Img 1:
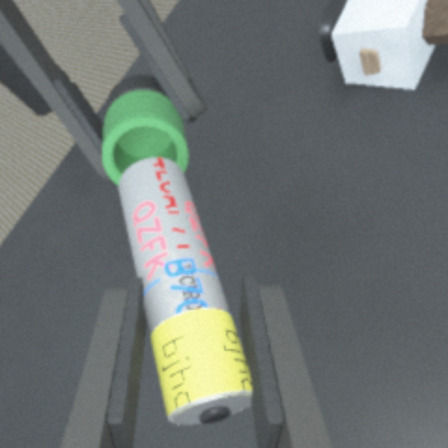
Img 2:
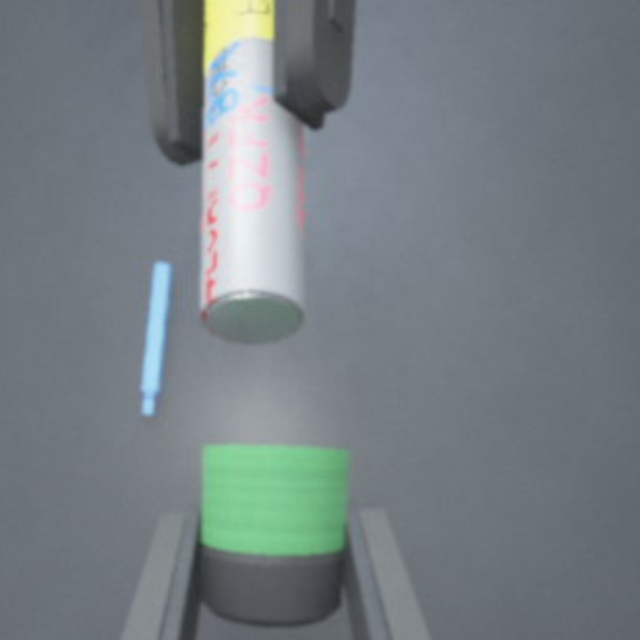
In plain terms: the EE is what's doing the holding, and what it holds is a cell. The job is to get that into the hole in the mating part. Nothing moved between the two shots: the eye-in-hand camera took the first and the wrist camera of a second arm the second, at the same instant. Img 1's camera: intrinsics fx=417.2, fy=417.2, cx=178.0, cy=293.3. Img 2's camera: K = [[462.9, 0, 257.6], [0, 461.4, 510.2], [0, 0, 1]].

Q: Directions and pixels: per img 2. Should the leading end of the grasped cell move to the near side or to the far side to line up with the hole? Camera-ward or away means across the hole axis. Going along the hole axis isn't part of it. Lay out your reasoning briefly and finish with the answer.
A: Img 2: leading end at [252, 322], hole at [276, 449]
Img 1: leading end at [151, 183], hole at [145, 158]
Let g be the gap along the axis, d the offset away from img 2's camera, and s the offset to the right in img 2
s ≈ -4.0 mm
In img 2 it looks 17.4 mm out along the axis: 1.0 g - 0.04 d = 17.4
In img 1 it looks 5.1 mm out along the axis: 0.54 g + 0.66 d + 0.53 s = 5.1
Solving: g = 17.3 mm, d = -3.2 mm
Answer: Far side
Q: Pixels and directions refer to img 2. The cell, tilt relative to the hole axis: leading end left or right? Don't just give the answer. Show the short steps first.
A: Leading end at [252, 322]
30 mm back along its center line: [253, 127]
If it were straight, that would be at [259, 89]
The difference has a component of 6.5 px left
At about 7.2 px/mm, that's 6.5 / 7.2 = 0.9 mm
Its rear end leans asin(0.9 / 30) = 2° that way, so its leading end points right
Answer: Right
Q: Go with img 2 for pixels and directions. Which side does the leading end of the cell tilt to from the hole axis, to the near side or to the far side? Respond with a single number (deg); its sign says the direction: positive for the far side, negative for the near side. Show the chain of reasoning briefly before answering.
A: Leading end at [252, 322]
30 mm back along its center line: [253, 127]
If it were straight, that would be at [259, 89]
The difference has a component of 33.6 px to the far side
At about 5.58 px/mm, that's 33.6 / 5.58 = 6.0 mm
Its rear end leans asin(6.0 / 30) = 12° that way, so its leading end points to the near side
Answer: -12
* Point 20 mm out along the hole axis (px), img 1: [148, 210]
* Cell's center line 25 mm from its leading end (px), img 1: [177, 278]
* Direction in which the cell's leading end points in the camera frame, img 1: [-0.22, -0.84, 0.50]
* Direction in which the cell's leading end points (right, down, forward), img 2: [0.00, 0.99, -0.11]
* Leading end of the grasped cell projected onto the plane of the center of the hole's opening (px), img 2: [248, 447]
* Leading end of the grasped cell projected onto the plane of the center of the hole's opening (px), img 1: [148, 140]
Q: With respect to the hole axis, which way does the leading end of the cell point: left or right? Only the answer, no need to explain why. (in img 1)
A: Left
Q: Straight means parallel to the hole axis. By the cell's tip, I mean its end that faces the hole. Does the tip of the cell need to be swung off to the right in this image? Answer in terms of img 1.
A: Yes.
